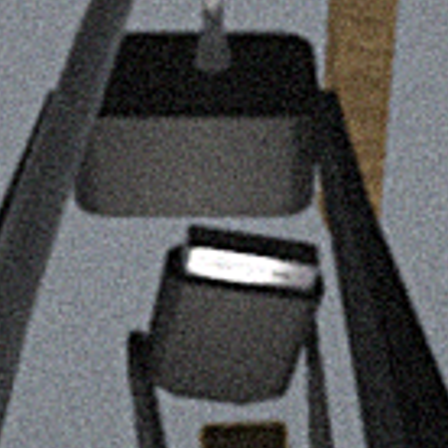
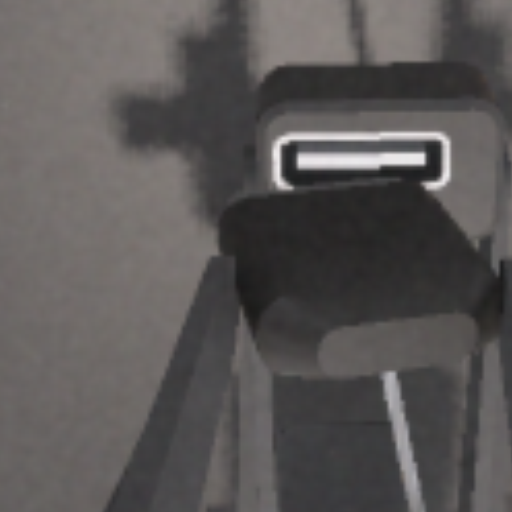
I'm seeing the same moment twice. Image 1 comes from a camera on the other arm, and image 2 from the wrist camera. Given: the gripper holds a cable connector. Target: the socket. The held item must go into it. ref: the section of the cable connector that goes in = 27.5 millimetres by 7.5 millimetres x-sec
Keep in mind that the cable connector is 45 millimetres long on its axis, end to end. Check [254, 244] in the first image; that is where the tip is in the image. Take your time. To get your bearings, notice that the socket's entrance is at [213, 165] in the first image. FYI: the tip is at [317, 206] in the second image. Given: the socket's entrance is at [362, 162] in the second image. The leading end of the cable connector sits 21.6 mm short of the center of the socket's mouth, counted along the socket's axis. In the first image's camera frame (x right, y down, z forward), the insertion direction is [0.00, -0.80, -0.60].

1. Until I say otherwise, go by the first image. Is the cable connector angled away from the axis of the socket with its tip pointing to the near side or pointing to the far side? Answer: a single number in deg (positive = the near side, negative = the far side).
-1
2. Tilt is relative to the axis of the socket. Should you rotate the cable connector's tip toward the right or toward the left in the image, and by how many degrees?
Toward the left, 12°
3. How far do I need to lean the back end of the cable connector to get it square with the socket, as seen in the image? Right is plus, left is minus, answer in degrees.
12°
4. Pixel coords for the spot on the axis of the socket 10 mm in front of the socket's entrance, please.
[213, 205]
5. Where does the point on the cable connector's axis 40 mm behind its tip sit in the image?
[214, 373]
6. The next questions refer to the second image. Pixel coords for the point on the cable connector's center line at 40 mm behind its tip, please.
[387, 326]
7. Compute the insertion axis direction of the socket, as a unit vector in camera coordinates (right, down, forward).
[-0.08, -0.47, 0.88]
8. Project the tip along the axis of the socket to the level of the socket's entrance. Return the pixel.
[314, 157]
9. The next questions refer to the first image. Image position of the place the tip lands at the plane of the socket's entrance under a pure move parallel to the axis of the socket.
[256, 161]
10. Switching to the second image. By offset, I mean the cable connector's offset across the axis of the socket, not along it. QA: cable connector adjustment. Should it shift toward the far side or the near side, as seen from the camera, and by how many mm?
Far side, 1.8 mm
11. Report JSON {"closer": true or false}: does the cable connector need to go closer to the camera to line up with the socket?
{"closer": false}
